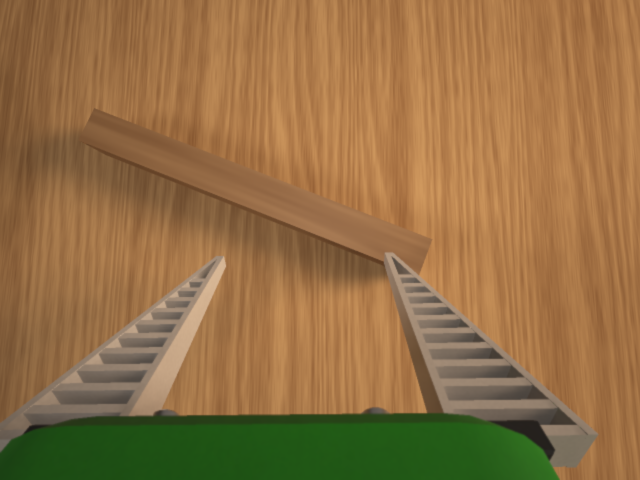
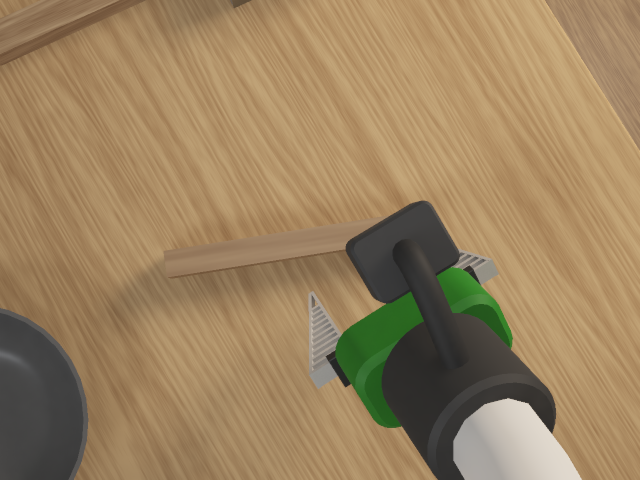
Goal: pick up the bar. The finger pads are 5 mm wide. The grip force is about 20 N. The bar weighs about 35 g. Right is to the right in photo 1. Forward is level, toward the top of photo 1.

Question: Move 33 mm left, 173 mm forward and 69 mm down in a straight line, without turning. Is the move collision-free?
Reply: No
